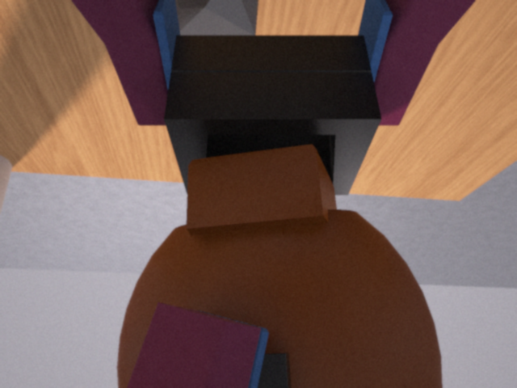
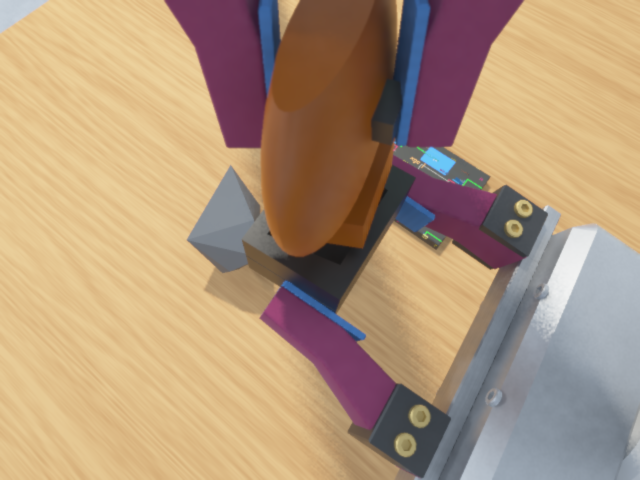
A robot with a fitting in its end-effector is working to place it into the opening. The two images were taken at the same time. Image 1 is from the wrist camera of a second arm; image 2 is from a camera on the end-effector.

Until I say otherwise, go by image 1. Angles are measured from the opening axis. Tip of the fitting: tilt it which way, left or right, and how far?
2° to the right

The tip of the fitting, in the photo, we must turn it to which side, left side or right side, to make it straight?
right

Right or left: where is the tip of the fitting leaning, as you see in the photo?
left

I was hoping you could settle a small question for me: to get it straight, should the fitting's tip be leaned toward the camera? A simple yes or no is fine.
No

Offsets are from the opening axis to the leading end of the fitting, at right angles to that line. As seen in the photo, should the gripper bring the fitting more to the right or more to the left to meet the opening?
It should bring it more to the right.

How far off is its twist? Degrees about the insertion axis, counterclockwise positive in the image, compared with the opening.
+12

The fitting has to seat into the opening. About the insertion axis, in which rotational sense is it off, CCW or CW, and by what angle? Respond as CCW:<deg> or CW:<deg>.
CCW:12

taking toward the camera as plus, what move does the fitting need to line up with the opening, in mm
-1.3 mm

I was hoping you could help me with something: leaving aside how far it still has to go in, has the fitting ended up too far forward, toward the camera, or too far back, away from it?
forward

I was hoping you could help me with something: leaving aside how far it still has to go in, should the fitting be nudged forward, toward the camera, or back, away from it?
back
